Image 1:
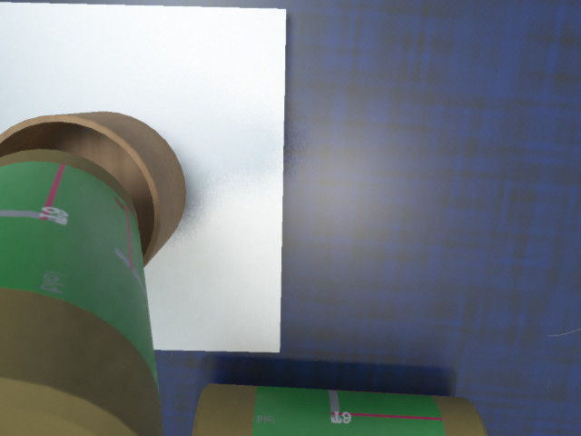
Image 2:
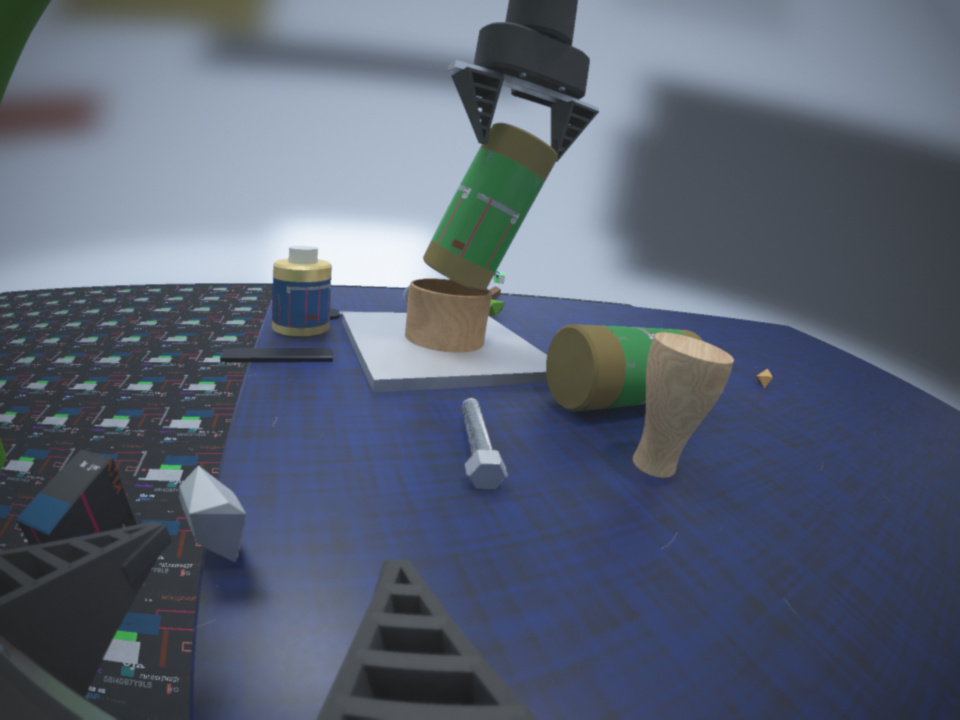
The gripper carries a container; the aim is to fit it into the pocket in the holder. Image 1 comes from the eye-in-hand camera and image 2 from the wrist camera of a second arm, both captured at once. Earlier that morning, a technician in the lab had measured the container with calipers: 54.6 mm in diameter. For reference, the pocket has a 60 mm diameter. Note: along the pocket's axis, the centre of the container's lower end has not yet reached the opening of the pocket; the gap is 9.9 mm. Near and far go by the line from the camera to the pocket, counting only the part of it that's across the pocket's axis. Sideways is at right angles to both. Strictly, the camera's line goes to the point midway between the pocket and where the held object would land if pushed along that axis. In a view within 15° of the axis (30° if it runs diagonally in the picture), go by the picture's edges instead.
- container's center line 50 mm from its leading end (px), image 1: (27, 306)
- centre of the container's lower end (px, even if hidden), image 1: (50, 231)
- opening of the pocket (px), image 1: (65, 211)
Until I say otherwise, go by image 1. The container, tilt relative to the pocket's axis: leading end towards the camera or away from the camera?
away
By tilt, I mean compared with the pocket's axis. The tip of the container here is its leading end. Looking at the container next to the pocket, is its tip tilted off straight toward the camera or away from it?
Its tip is tilted off away from the camera.
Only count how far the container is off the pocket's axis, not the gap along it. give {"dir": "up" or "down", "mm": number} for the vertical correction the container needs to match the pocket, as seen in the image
{"dir": "up", "mm": 3.3}
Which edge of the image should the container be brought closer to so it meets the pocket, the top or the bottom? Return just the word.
top
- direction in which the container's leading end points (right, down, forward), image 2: [-0.46, 0.84, 0.29]
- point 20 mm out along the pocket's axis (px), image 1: (37, 225)
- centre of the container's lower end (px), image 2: (453, 275)
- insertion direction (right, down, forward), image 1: [0.00, -0.22, 0.97]
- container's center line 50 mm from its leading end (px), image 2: (484, 216)
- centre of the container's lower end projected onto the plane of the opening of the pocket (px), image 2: (451, 287)
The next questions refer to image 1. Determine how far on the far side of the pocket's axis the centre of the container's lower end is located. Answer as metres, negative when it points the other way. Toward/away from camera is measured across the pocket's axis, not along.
0.0031
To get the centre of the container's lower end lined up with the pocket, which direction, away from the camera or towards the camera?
towards
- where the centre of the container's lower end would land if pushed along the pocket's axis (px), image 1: (63, 223)
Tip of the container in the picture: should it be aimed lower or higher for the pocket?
lower
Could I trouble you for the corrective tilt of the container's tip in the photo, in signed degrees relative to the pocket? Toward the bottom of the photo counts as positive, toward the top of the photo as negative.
+15°
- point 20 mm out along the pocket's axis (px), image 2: (454, 261)
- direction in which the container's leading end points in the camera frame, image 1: [-0.31, -0.33, 0.89]
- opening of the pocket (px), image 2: (451, 286)
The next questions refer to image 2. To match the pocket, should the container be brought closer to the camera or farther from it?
Farther
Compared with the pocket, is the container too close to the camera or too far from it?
Too close
